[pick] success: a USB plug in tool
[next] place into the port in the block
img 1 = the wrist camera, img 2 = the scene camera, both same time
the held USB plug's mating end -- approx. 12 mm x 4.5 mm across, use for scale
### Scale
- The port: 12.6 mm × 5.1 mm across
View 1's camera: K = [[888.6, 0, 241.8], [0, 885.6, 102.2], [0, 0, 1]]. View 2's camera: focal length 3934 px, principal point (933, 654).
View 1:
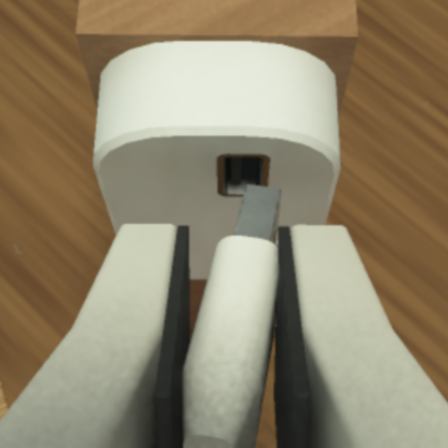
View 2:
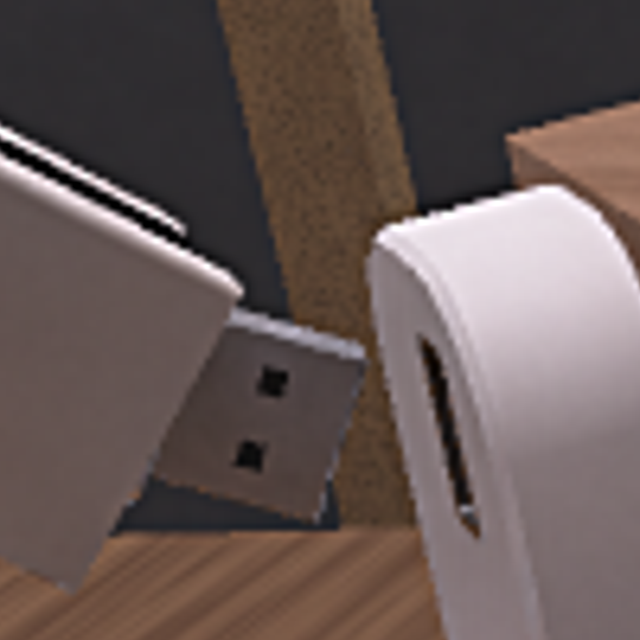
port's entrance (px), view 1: (242, 176)
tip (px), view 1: (261, 222)
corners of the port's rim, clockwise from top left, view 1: (223, 156), (263, 156), (260, 194), (224, 194)
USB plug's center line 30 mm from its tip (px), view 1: (220, 411)
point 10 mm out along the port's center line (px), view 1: (242, 246)
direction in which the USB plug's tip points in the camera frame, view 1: [0.15, -0.52, 0.84]
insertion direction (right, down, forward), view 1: [0.00, -0.88, 0.47]
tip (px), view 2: (341, 434)
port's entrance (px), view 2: (450, 437)
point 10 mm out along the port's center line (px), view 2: (311, 475)
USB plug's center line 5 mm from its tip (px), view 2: (270, 414)
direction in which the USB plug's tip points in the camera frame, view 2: [0.93, 0.26, 0.28]
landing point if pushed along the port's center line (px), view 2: (449, 405)
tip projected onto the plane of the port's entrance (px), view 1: (260, 167)

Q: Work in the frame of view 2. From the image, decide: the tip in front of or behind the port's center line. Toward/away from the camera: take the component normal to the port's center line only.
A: in front

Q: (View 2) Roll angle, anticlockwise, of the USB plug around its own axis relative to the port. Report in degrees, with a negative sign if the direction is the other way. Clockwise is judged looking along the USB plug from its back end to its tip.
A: 0

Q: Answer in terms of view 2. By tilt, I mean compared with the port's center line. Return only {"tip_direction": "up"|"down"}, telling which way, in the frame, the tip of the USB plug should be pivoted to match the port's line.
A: {"tip_direction": "up"}
